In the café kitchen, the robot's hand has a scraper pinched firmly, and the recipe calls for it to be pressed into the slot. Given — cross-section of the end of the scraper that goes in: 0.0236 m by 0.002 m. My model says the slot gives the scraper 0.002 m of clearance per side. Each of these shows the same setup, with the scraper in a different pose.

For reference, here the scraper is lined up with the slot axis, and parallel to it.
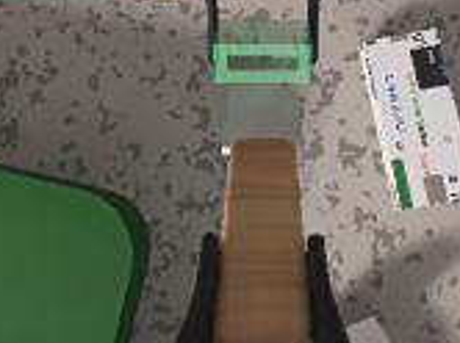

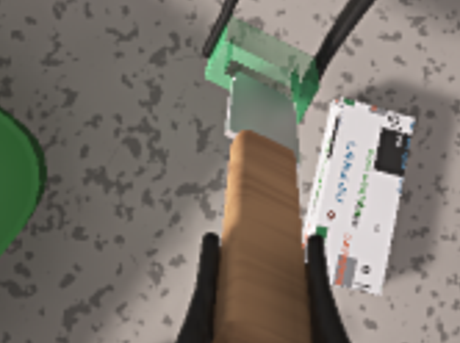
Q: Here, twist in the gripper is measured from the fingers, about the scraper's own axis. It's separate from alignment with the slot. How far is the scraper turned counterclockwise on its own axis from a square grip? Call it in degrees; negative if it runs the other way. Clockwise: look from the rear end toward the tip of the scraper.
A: -28

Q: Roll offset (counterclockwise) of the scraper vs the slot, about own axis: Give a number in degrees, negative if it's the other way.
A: 0

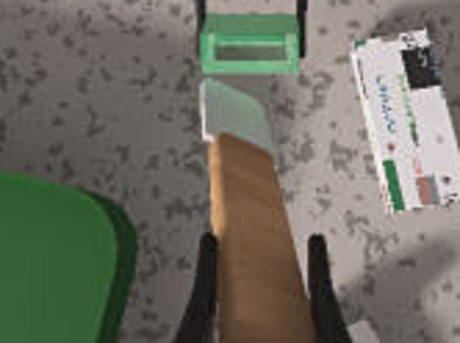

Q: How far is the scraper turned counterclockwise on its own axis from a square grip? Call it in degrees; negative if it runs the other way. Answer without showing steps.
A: -29

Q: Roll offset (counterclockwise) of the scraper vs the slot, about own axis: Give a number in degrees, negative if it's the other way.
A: -28

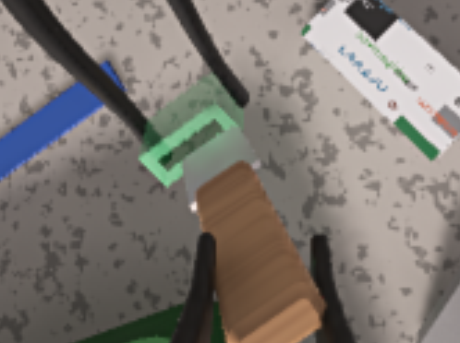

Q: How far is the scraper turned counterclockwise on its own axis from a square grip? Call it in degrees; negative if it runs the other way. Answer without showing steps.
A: 32

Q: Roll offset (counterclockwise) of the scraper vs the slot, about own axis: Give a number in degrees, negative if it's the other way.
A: -7

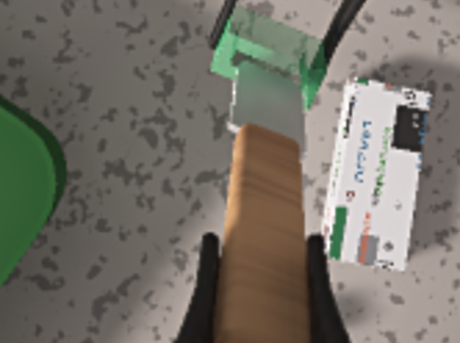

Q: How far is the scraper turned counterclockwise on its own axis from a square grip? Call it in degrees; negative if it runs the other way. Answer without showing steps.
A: -24

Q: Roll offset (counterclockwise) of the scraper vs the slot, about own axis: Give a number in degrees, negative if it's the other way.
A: 0

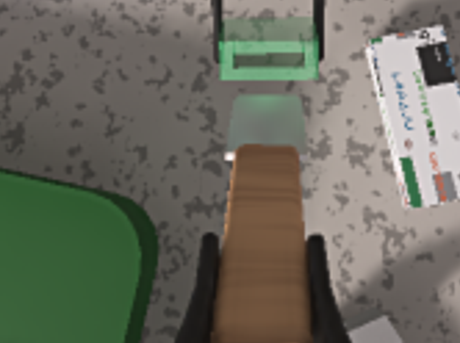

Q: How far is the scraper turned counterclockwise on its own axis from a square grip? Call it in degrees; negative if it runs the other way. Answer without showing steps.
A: 0

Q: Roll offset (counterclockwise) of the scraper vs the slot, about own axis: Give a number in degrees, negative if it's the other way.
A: -1

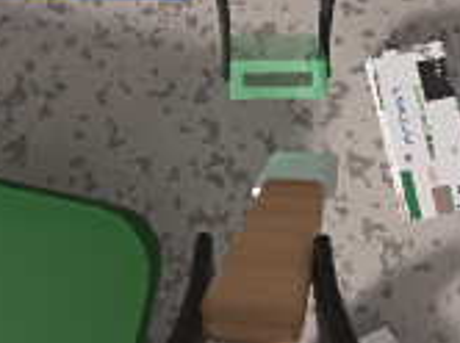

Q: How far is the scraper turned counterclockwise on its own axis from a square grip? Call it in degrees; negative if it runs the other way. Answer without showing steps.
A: -1

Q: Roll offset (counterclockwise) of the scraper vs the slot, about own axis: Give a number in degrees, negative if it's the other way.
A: 0

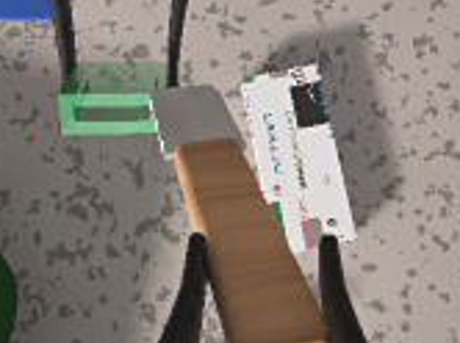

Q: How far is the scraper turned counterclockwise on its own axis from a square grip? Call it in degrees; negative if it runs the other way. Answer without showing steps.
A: 0

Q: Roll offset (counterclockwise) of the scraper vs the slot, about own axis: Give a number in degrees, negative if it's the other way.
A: 0
